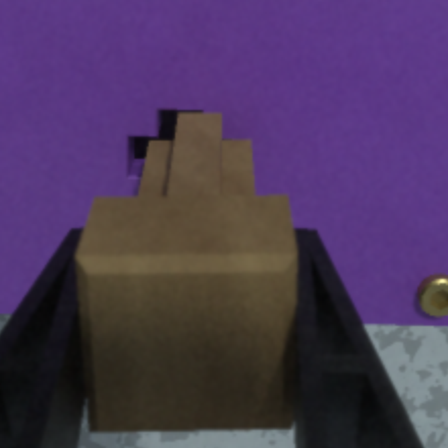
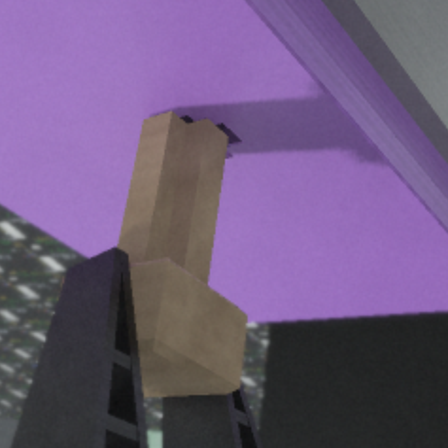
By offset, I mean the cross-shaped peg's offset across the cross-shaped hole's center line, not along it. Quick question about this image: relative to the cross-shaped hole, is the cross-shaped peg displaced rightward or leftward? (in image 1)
It's displaced rightward.
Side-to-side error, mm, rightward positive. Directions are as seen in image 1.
2.6 mm
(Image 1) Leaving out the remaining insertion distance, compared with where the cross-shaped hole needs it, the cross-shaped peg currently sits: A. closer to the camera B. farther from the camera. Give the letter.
A
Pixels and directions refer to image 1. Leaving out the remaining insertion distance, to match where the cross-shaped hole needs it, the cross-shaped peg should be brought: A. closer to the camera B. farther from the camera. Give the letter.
B
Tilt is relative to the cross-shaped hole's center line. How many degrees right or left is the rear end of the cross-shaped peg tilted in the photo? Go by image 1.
2° right.
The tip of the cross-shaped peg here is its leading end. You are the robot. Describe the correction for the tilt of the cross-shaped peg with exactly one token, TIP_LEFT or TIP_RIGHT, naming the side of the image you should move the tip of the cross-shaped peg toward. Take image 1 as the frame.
TIP_RIGHT
